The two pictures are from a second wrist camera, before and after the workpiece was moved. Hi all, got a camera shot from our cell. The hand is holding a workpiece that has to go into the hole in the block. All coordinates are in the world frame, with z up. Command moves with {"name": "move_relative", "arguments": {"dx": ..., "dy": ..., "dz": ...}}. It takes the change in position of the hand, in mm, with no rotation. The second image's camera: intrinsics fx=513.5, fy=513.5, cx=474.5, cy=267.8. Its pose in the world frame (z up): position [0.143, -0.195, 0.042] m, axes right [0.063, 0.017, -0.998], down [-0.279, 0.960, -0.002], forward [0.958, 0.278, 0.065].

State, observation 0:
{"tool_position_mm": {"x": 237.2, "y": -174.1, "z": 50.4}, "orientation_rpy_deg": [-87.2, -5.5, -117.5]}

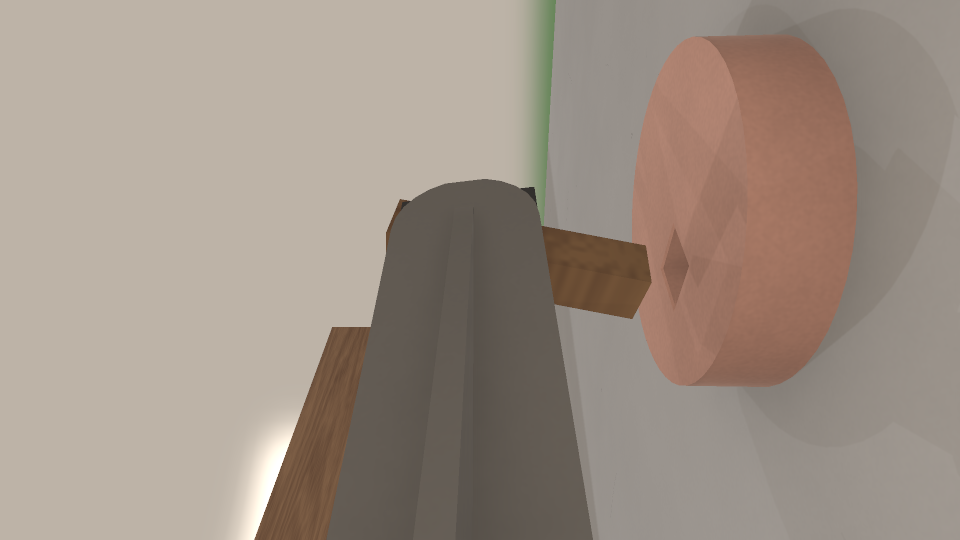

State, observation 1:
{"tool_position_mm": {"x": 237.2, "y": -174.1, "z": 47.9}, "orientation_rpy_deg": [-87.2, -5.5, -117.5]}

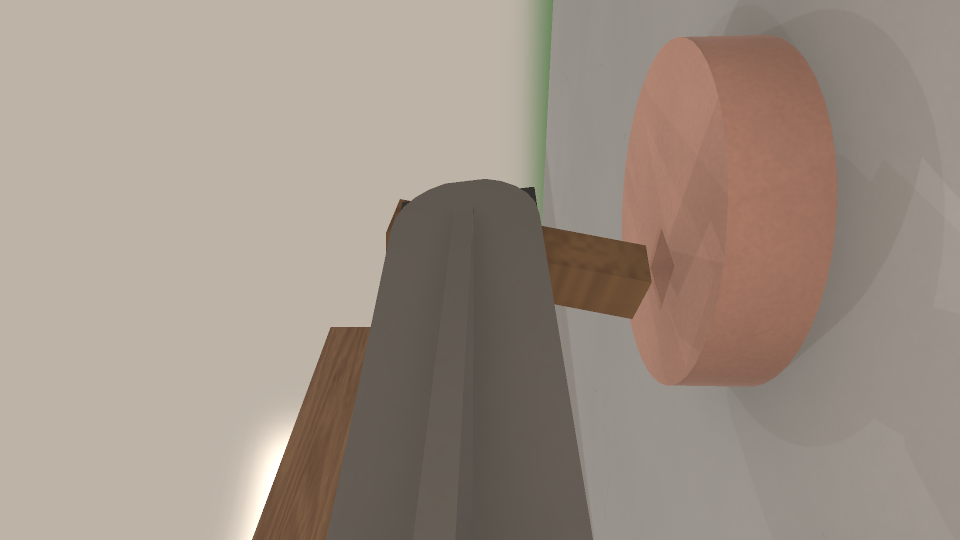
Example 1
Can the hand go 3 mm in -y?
{"name": "move_relative", "arguments": {"dx": 0.0, "dy": -3.0, "dz": 0.0}}

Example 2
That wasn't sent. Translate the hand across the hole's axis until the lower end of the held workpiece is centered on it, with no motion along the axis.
{"name": "move_relative", "arguments": {"dx": 4.0, "dy": -1.7, "dz": 0.0}}

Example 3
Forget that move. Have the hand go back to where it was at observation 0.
{"name": "move_relative", "arguments": {"dx": 0.0, "dy": 0.0, "dz": 2.5}}

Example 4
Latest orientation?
[-87.2, -5.5, -117.5]
